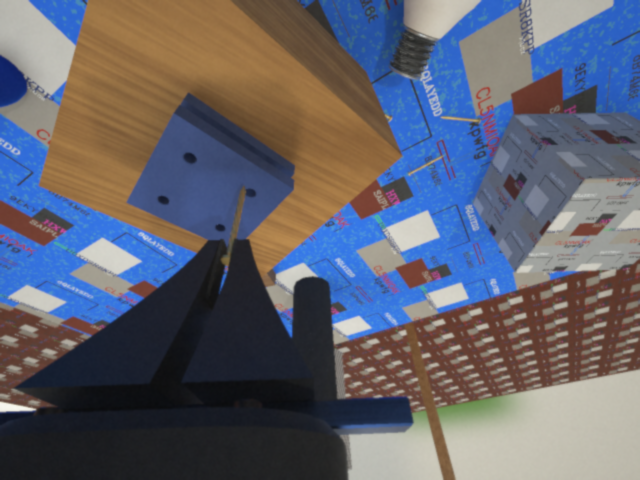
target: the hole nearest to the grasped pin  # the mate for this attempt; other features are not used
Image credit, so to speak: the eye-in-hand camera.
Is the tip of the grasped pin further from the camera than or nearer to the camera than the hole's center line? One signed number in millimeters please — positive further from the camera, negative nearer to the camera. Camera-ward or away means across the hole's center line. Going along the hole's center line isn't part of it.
-8.9

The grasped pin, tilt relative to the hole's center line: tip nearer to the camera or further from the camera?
nearer

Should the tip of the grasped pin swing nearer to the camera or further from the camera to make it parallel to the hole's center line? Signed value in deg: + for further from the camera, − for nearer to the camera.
8

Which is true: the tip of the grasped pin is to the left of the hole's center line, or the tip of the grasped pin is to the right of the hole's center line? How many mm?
left, 3.1 mm

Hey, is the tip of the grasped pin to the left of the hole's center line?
yes

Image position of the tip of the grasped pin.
(244, 185)

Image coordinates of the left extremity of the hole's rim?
(244, 192)

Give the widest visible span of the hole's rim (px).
11 px

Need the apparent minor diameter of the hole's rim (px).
9 px

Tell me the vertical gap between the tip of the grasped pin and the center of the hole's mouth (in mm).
7.0 mm

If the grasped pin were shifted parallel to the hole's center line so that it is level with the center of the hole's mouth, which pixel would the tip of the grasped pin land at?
(246, 175)
